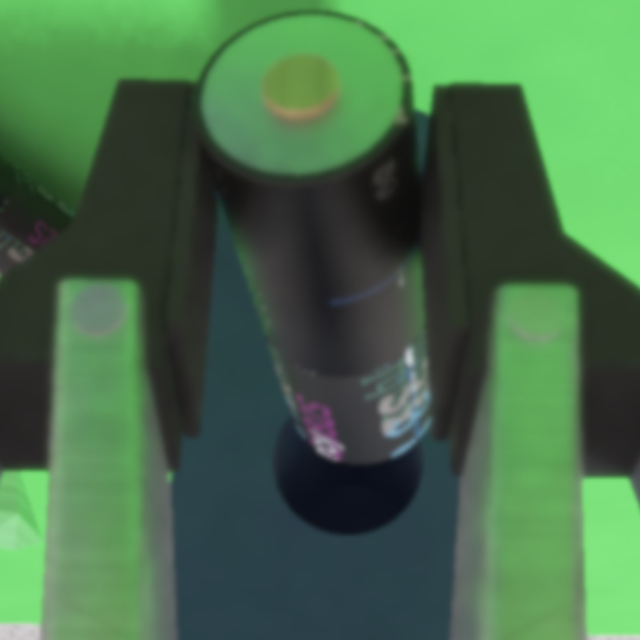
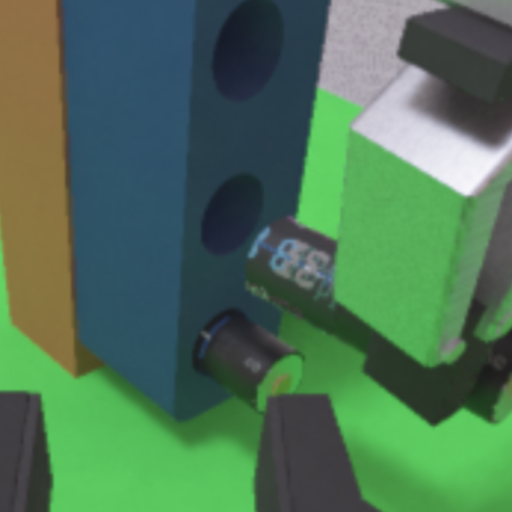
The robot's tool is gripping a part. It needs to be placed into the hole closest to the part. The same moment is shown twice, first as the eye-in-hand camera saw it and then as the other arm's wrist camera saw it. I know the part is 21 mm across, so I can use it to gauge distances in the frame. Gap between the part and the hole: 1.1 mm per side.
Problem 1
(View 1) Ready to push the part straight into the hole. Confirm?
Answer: Not yet. Tilt the part's rear end 4.3 degrees right, pivoting on its tip. Move the part 2.5 mm left and 3.2 mm to the near side. Then push it straight in.

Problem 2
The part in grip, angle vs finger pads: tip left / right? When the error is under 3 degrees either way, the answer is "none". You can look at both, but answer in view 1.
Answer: Right

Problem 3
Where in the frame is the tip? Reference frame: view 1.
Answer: (362, 393)

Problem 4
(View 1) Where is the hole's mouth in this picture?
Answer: (347, 459)

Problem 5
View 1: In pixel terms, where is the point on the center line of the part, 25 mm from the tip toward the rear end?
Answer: (346, 312)

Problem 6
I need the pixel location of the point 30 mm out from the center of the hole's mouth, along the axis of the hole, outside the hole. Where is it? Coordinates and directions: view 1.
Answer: (343, 378)

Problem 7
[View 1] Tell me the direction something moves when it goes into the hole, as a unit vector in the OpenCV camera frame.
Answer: [0.04, 0.58, 0.82]

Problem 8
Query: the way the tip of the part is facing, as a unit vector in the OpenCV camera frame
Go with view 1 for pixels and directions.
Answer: [0.12, 0.57, 0.81]

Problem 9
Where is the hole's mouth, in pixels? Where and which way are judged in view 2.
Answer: (232, 215)

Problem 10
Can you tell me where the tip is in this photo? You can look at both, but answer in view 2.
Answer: (271, 256)

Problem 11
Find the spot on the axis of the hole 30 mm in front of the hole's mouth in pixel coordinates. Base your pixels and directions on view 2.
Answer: (315, 262)

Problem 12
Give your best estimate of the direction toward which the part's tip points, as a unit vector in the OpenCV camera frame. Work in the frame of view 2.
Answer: [-0.69, -0.51, 0.52]

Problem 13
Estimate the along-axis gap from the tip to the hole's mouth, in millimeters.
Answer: 17.5 mm

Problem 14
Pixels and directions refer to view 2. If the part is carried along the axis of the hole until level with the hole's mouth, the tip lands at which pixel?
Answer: (225, 229)

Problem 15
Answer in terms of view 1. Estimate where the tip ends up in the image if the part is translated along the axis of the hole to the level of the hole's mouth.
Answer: (363, 439)
